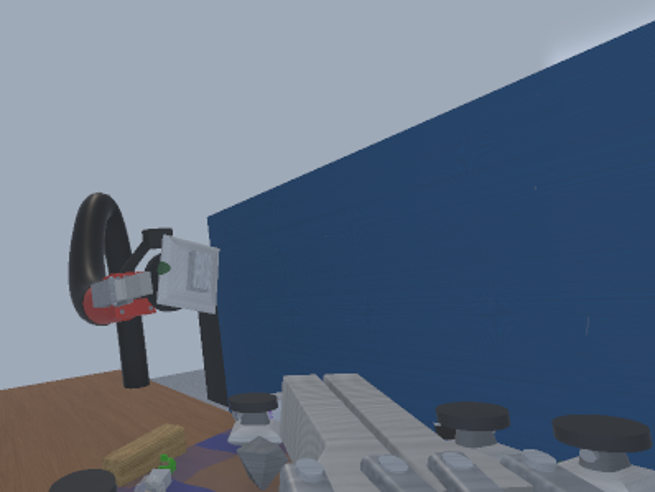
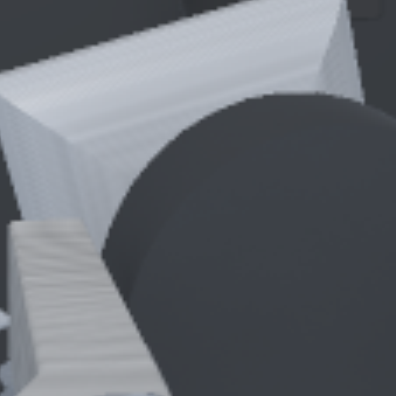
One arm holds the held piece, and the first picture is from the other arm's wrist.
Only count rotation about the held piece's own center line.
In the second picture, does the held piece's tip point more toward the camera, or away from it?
away
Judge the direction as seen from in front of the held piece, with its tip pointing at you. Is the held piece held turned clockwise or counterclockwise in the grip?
clockwise
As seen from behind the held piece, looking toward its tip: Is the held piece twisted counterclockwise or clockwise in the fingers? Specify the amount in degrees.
15° counterclockwise
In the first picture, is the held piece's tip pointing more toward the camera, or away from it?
toward
